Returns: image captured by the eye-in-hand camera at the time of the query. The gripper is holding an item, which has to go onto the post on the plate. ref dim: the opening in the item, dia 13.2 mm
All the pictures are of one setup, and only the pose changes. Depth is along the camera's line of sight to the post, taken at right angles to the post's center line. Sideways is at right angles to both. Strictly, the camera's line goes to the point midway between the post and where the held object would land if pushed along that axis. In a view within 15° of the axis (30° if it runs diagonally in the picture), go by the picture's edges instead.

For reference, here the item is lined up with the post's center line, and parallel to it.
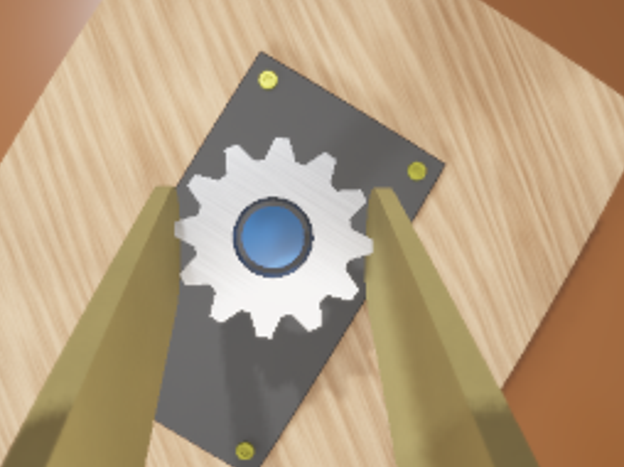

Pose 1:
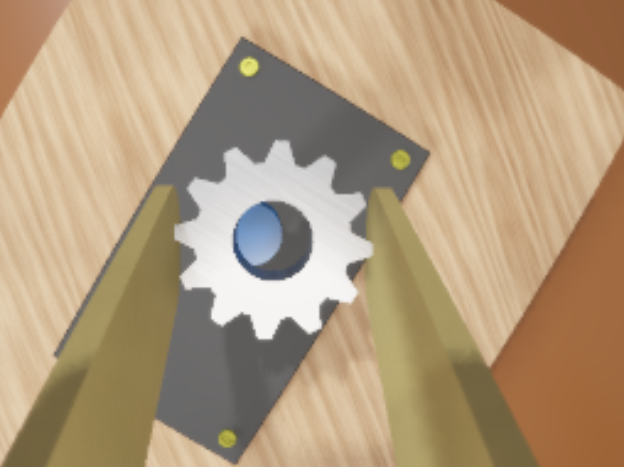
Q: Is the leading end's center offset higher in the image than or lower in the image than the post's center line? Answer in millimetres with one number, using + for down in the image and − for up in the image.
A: -0.6

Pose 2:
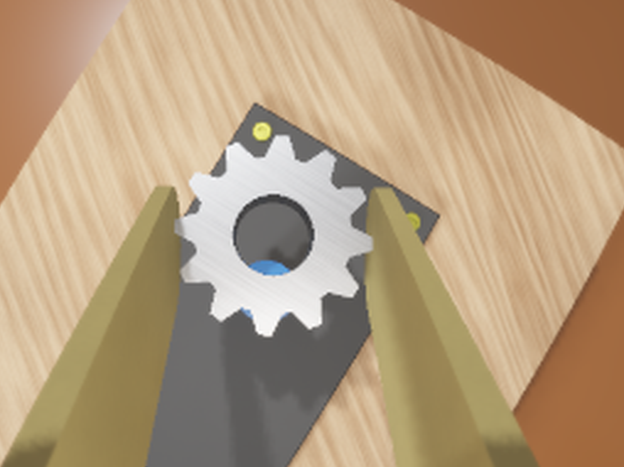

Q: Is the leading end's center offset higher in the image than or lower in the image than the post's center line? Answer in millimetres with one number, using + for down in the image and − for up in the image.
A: -9.7

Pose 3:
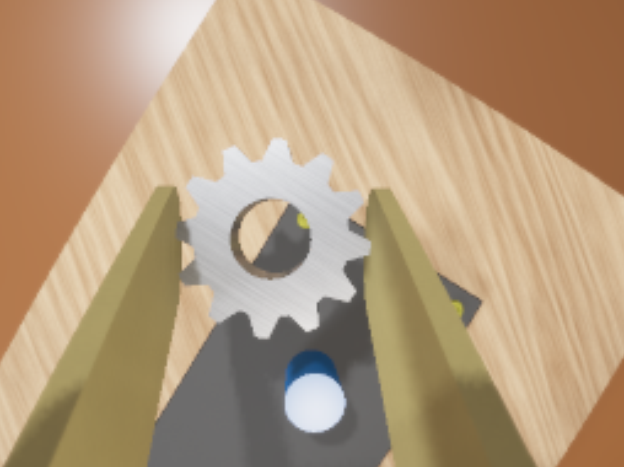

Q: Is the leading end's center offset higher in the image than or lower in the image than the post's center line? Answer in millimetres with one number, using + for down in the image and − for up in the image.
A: -33.3

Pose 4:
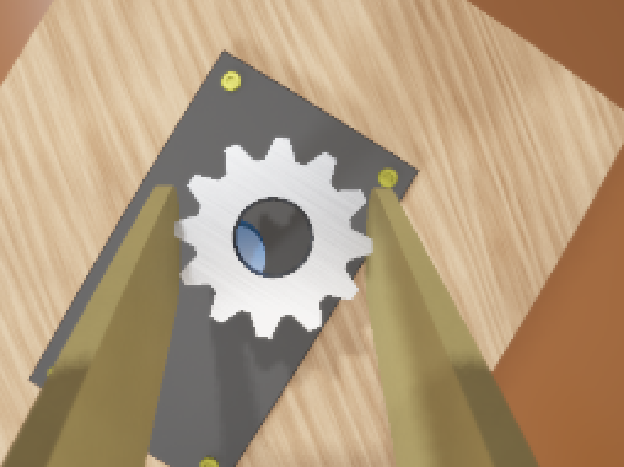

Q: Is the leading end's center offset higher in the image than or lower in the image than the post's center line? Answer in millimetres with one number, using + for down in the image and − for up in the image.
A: -3.9

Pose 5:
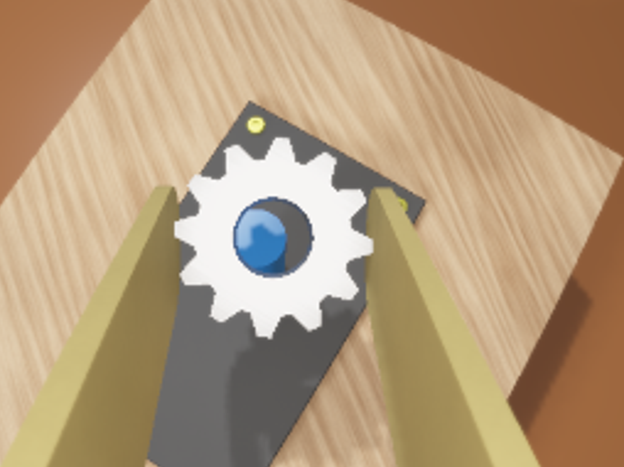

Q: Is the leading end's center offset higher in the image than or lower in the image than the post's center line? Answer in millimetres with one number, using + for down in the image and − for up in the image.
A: +3.9

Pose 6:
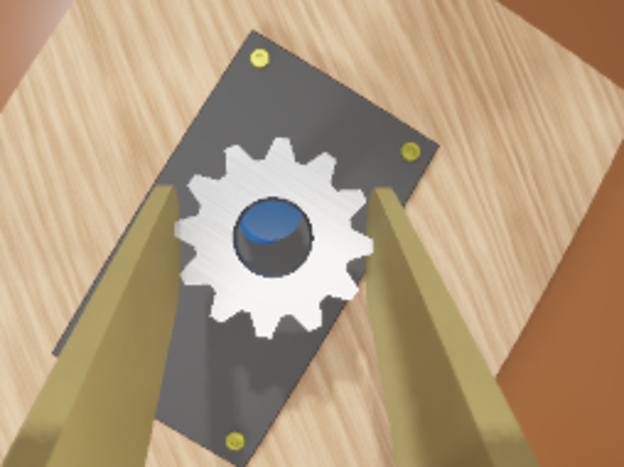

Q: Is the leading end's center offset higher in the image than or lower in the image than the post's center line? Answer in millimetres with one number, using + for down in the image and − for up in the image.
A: +5.6

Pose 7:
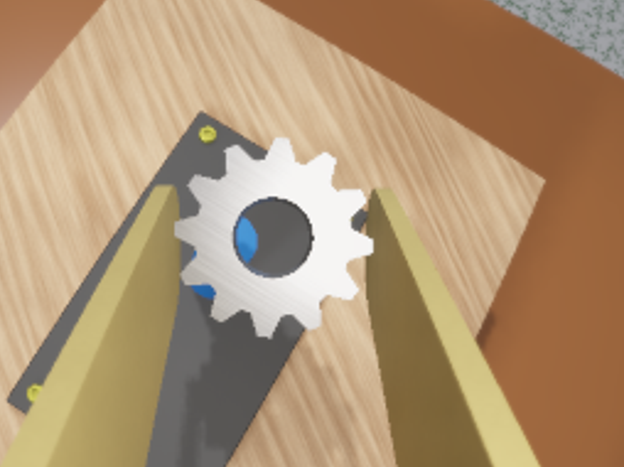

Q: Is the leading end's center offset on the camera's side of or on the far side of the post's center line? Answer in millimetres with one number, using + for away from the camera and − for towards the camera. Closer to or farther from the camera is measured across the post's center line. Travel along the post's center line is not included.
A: -2.2
